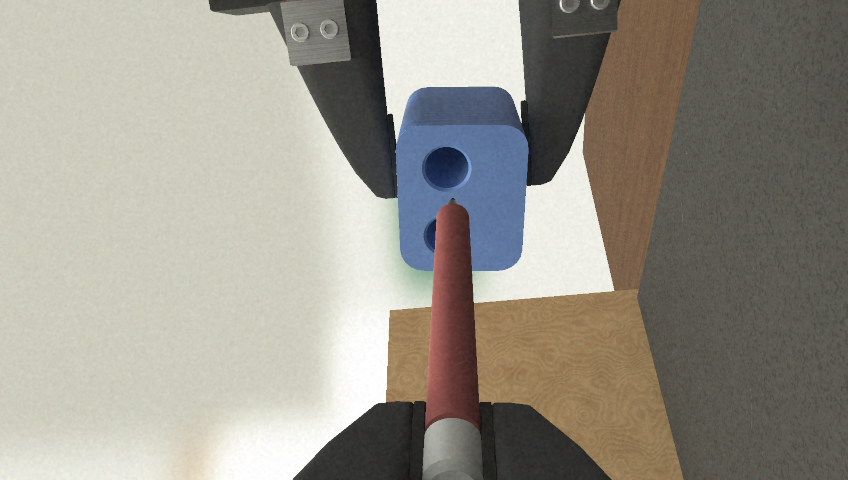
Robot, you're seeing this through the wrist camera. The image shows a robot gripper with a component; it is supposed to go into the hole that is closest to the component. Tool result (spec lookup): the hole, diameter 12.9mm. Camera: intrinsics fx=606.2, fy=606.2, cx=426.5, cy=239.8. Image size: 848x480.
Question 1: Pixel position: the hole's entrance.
(446, 168)

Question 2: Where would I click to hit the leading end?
(452, 199)

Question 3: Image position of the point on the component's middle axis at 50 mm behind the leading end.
(452, 305)

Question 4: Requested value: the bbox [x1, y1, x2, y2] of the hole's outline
[424, 148, 468, 188]

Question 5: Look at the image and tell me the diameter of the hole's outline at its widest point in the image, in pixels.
44 px

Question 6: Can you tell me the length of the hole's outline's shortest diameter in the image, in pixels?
41 px

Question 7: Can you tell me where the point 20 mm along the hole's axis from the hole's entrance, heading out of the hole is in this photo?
(446, 196)

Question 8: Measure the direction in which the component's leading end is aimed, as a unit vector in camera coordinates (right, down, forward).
[0.04, -0.47, 0.88]

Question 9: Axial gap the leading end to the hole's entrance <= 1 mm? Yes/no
no

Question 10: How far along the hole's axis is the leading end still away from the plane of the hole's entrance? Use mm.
20 mm

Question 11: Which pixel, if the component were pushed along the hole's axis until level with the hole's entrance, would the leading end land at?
(452, 171)

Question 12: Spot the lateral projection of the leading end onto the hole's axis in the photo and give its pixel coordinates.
(446, 196)

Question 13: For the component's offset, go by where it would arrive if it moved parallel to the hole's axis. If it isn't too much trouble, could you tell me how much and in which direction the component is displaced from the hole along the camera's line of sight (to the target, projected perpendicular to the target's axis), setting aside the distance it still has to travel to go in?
1 mm away from the camera

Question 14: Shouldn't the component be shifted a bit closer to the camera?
Yes
